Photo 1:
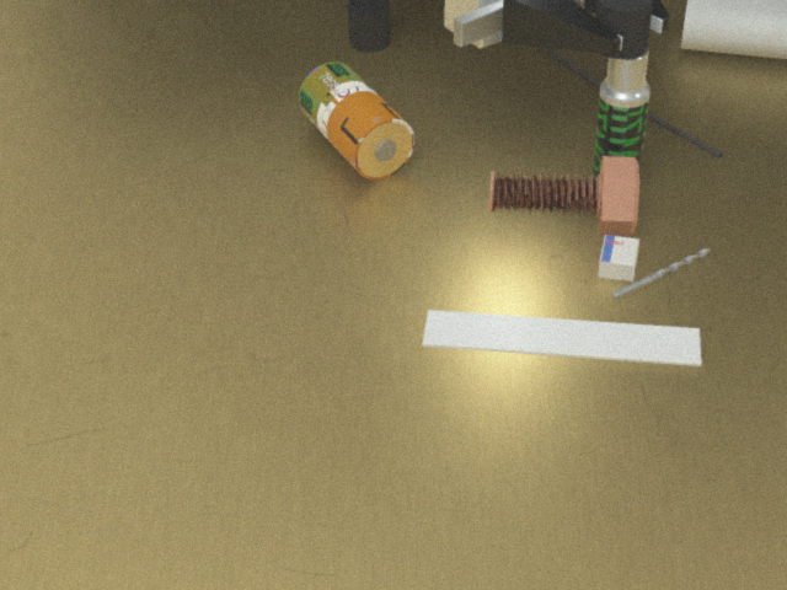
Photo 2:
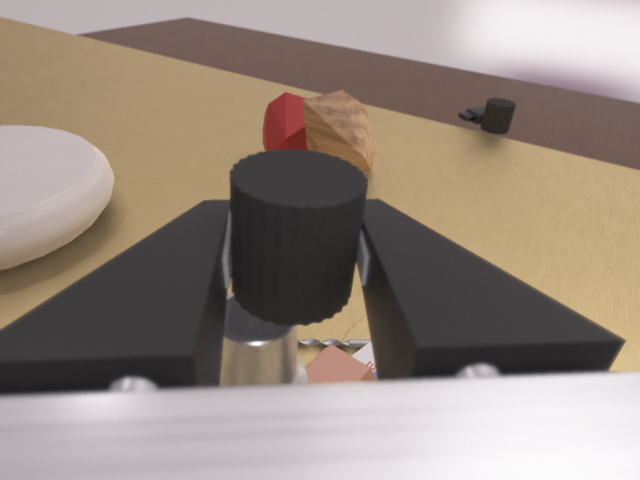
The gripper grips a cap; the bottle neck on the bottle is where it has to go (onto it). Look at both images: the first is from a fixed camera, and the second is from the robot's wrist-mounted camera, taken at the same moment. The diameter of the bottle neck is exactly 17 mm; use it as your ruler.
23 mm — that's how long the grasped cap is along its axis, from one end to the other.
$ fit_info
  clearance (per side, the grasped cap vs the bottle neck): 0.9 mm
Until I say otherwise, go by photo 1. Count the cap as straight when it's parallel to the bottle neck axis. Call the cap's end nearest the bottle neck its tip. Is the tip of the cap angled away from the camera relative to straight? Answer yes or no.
yes

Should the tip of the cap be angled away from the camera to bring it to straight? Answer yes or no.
no

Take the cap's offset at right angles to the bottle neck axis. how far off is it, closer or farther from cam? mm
closer, 6.0 mm

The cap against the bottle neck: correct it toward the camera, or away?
away

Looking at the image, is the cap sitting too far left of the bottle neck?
Yes

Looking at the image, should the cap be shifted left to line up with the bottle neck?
No
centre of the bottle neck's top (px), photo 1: (629, 49)
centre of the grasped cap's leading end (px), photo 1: (620, 44)
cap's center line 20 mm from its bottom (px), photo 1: (624, 4)
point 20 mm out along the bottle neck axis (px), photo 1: (633, 8)
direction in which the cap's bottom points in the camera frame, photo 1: [0.04, 0.72, 0.69]
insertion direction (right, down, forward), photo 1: [0.03, 0.75, 0.66]
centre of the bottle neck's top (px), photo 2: (255, 312)
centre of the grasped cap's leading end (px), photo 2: (291, 285)
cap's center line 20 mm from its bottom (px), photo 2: (298, 193)
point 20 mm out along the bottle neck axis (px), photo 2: (254, 226)
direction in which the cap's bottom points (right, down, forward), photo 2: [-0.09, 0.84, 0.53]
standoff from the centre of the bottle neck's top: 5.6 mm
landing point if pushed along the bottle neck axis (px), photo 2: (291, 307)
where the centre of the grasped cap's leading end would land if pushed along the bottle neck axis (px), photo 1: (619, 56)
